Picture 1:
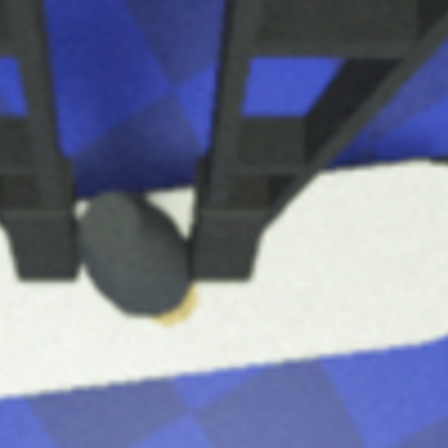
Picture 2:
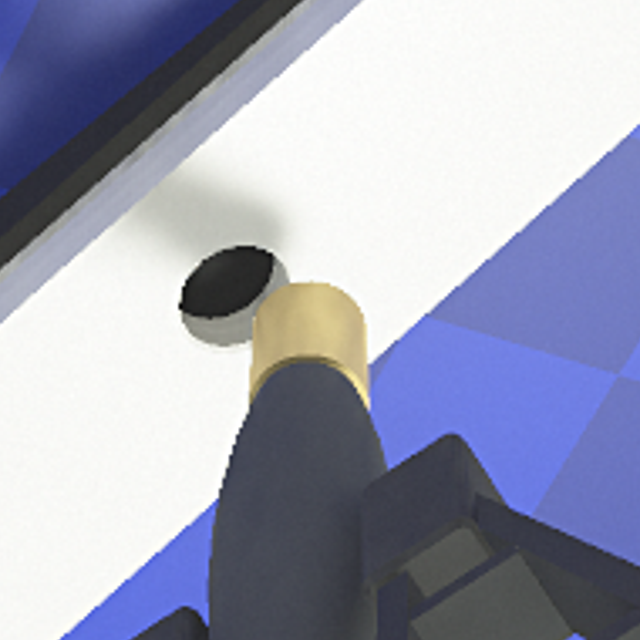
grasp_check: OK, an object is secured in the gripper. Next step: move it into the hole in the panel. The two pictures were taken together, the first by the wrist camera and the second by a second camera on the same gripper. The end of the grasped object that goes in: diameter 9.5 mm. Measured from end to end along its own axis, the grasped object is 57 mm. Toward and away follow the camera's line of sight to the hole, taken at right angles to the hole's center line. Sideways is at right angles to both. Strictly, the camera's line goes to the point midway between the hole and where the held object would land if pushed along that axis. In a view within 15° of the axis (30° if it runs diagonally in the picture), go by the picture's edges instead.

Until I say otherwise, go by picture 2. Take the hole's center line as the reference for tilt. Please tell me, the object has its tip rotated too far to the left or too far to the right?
Too far to the right.

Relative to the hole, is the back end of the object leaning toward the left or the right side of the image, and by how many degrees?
Toward the left side, 15 degrees

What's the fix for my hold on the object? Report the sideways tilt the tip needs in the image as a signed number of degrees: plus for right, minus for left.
-15°

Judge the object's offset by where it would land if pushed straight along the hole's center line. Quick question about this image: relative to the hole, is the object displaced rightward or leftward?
It's displaced rightward.

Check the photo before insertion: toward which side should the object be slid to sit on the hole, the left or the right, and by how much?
The left, 4 mm

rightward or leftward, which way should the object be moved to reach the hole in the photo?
leftward

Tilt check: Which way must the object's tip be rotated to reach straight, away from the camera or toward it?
The tip must be rotated 13° toward the camera.

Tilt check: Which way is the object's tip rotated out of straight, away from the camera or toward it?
The tip is rotated 13° away from the camera.
